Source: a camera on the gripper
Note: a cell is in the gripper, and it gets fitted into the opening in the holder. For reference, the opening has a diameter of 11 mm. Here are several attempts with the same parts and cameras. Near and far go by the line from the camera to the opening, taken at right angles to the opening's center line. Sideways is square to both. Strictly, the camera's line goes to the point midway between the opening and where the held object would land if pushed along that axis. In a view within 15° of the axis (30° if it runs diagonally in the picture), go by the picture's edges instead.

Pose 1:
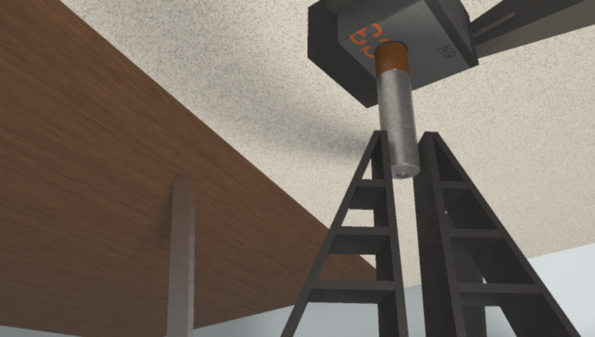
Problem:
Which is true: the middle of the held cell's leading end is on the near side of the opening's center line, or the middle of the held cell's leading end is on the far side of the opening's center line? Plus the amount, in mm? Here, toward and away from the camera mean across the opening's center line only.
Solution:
0.0 mm

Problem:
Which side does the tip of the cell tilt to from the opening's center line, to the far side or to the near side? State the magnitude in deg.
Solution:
0°

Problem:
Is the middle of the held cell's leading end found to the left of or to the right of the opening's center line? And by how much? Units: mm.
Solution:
0.0 mm

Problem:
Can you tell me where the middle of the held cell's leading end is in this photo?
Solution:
(390,52)

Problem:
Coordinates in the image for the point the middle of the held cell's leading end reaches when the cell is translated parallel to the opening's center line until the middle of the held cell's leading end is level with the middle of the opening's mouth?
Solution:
(390,51)

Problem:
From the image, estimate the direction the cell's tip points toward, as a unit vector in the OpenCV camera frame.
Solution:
[0.02, -0.90, 0.44]

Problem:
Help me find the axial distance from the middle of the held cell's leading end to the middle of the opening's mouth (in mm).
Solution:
0.1 mm

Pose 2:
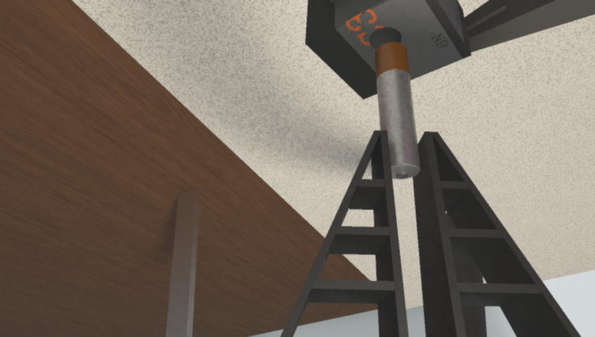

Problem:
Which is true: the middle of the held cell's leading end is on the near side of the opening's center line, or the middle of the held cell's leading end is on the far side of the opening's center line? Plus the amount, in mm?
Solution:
Near side, 1.7 mm

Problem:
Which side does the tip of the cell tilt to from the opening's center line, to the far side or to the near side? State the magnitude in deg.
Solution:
Near side, 3°

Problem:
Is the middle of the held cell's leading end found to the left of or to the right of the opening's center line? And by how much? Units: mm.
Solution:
Right, 1.5 mm

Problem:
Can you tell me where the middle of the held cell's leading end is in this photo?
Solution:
(390,52)

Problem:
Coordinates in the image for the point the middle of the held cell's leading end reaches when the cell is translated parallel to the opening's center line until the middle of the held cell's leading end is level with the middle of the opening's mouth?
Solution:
(389,35)

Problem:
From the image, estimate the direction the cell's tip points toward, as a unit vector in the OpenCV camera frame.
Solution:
[0.02, -0.90, 0.44]

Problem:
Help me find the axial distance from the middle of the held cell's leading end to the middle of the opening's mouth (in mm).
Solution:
7.7 mm

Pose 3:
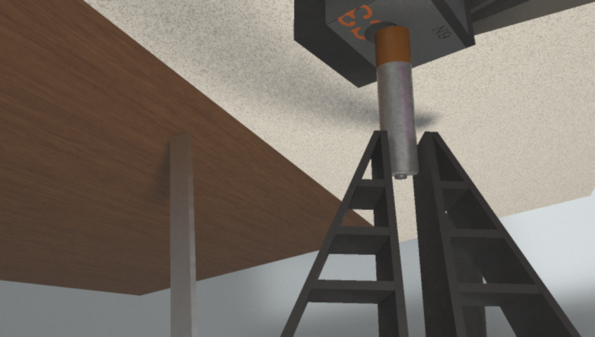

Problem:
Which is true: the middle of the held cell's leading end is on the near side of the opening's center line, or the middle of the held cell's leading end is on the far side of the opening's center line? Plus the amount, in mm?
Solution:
Near side, 0.9 mm

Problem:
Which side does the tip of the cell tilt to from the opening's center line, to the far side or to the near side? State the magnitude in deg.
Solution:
Near side, 11°

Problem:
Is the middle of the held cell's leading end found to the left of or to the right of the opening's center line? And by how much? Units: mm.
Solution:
Right, 2.9 mm

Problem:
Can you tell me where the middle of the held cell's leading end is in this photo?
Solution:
(391,32)

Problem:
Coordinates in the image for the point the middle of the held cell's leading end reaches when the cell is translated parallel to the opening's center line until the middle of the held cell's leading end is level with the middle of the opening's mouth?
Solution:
(391,29)

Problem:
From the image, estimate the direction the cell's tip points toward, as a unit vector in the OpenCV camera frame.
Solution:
[-0.03, -0.99, 0.15]

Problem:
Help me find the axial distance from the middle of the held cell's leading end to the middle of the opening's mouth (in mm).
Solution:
1.1 mm

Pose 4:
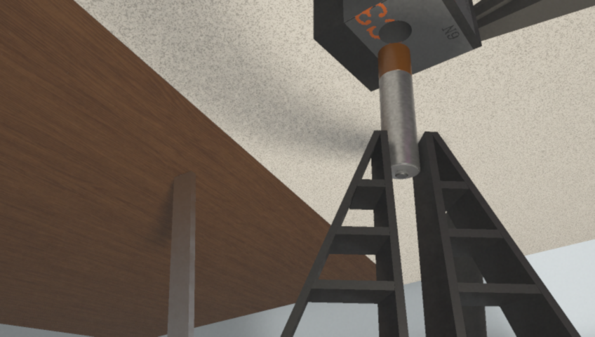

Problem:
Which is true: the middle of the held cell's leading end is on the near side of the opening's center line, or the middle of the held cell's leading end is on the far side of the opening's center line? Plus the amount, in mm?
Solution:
Far side, 1.0 mm

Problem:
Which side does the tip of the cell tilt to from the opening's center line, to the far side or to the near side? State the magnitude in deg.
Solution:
Far side, 1°

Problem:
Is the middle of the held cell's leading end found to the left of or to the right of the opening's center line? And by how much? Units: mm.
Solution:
Left, 1.1 mm

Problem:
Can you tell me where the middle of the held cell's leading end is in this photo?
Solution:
(393,53)

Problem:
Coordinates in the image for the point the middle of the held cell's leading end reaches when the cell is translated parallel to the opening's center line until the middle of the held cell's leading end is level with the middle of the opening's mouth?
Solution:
(392,35)

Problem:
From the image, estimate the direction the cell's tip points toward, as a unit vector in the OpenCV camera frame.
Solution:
[0.05, -0.89, 0.45]

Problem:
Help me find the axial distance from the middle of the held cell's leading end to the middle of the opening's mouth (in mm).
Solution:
7.8 mm

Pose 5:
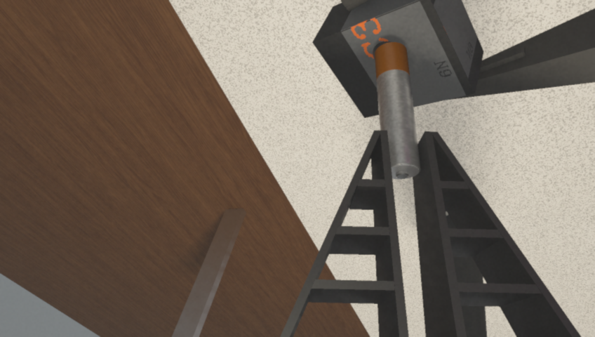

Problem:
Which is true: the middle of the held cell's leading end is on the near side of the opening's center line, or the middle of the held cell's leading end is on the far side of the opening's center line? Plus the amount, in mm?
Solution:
Near side, 3.5 mm

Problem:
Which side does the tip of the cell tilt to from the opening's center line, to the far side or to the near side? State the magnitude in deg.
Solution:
Near side, 7°

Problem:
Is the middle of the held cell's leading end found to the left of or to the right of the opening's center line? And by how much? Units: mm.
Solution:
Right, 0.4 mm

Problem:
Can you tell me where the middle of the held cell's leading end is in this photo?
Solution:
(390,52)

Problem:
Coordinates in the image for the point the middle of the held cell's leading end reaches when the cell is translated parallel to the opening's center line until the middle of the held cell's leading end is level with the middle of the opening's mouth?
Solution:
(392,47)

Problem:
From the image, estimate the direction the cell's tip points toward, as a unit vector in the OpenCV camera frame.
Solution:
[0.02, -0.90, 0.44]

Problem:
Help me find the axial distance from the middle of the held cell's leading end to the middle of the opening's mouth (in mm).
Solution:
2.6 mm

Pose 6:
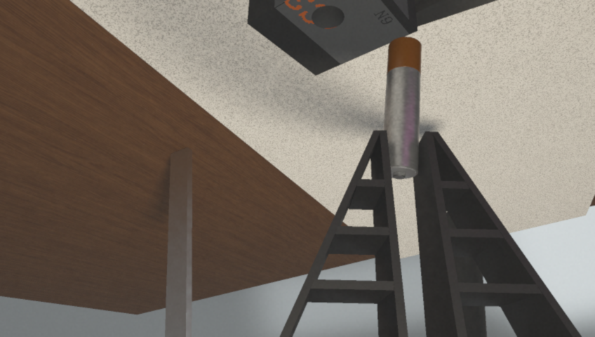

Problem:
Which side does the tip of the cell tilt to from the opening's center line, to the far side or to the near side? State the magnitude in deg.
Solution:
Near side, 1°

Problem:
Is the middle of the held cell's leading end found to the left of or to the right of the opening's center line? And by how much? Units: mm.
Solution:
Right, 24.6 mm

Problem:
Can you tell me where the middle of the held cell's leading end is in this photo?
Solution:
(404,46)

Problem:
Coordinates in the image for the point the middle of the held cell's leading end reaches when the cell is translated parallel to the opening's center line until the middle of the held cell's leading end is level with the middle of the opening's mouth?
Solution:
(402,17)

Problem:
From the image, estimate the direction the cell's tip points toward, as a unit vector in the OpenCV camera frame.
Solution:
[0.12, -0.93, 0.35]

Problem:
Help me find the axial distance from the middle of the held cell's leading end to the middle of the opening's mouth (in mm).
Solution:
11.6 mm

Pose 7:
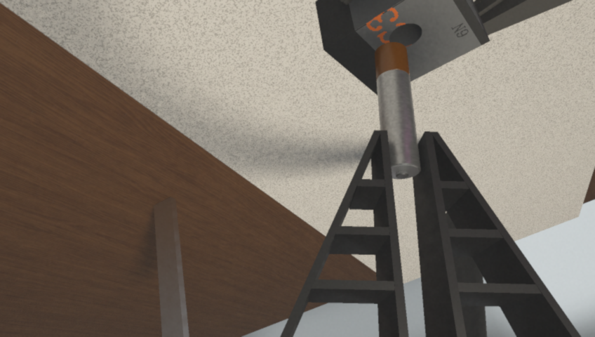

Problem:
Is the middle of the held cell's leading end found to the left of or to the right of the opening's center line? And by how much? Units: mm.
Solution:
Left, 6.0 mm

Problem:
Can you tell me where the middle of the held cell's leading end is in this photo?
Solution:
(390,52)

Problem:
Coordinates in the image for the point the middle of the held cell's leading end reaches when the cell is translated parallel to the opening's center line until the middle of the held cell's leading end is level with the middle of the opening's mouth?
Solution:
(387,39)

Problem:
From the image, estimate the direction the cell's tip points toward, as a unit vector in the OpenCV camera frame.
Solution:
[0.02, -0.90, 0.44]

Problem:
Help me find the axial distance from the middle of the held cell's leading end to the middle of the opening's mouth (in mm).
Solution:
5.5 mm

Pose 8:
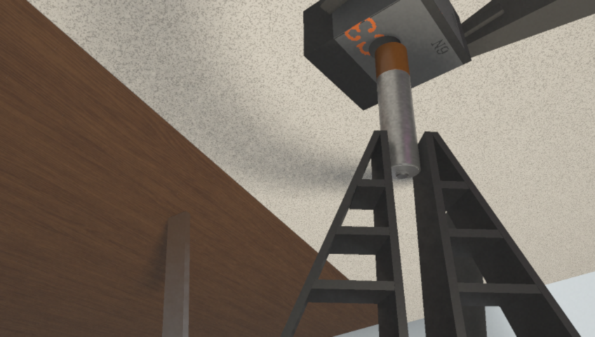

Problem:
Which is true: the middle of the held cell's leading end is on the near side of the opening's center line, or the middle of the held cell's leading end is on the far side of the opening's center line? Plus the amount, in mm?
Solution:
Near side, 1.4 mm

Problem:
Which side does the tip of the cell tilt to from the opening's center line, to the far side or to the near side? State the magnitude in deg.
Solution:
Near side, 5°

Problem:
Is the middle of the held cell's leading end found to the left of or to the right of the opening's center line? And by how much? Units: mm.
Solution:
Right, 1.6 mm

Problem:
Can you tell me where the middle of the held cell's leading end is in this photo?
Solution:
(390,52)

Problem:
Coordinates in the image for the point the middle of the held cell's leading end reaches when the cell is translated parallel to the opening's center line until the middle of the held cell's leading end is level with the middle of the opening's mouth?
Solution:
(389,44)

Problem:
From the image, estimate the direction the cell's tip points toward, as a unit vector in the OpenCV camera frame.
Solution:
[0.02, -0.90, 0.44]

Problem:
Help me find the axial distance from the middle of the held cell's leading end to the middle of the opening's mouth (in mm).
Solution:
3.7 mm
